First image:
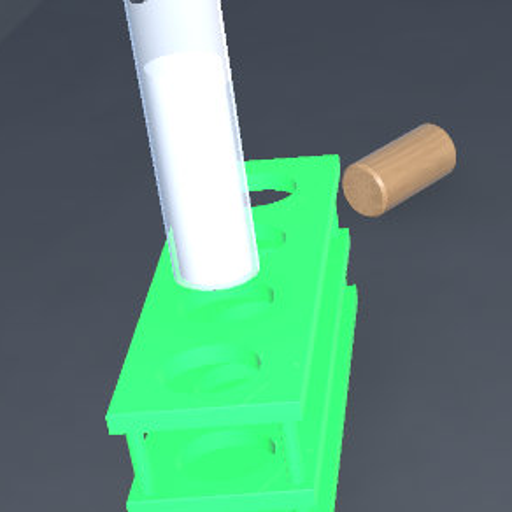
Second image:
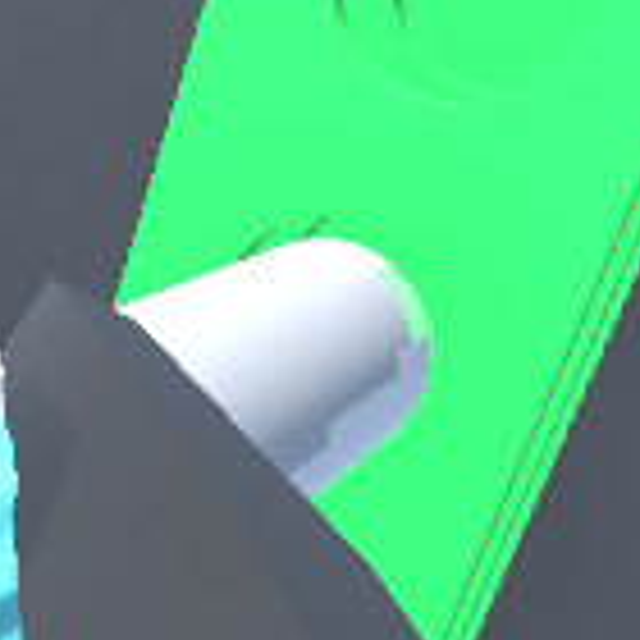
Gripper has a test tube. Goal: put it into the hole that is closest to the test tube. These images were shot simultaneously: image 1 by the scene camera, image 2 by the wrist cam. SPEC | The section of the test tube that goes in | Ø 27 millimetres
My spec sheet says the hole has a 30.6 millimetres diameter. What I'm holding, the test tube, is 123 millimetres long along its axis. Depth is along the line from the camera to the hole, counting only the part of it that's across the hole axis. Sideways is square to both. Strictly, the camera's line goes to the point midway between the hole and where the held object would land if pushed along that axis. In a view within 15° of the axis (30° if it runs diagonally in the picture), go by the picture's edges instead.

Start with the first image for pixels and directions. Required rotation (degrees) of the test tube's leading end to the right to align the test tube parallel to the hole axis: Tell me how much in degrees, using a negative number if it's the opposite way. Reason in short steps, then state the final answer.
Leading end at (217, 274)
50 mm back along its center line: (192, 122)
If it were straight, that would be at (189, 122)
The difference has a component of 2.5 px to the right
At about 3.38 px/mm, that's 2.5 / 3.38 = 0.7 mm
Its tail end leans asin(0.7 / 50) = 1° that way, so its leading end points to the left
=> 1
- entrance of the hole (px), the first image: (227, 301)
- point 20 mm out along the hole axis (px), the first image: (216, 243)
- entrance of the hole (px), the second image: (329, 335)
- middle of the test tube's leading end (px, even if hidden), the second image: (319, 351)
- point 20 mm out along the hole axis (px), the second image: (283, 362)
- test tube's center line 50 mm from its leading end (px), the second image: (171, 435)
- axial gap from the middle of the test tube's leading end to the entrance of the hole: 9.7 mm
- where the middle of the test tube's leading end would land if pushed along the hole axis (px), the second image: (340, 338)
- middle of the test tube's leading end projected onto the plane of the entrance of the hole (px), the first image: (222, 301)
